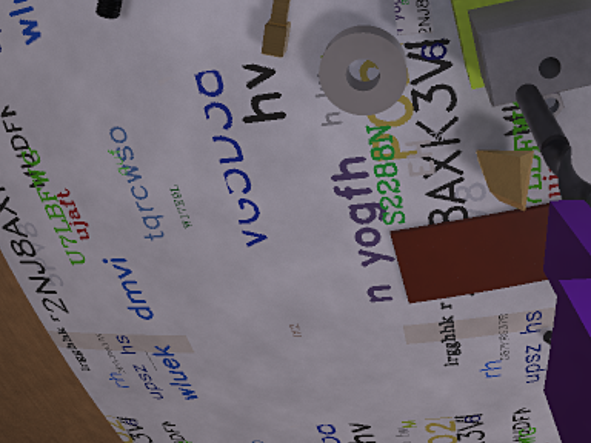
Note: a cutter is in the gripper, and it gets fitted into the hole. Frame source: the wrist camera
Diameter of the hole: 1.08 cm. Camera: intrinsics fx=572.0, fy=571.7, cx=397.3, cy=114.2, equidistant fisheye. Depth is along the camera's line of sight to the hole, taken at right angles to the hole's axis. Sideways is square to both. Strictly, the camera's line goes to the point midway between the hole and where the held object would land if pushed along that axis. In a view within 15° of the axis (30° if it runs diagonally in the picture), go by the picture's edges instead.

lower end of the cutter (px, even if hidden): [526, 94]
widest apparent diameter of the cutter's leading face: 20 px
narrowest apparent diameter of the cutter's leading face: 18 px
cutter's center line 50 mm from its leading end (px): [554, 147]
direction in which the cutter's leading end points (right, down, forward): [0.01, -0.40, 0.92]
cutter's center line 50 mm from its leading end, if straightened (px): [554, 149]
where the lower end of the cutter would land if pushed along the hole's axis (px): [517, 75]
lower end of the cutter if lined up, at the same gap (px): [562, 85]
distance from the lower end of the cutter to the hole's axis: 15.8 mm
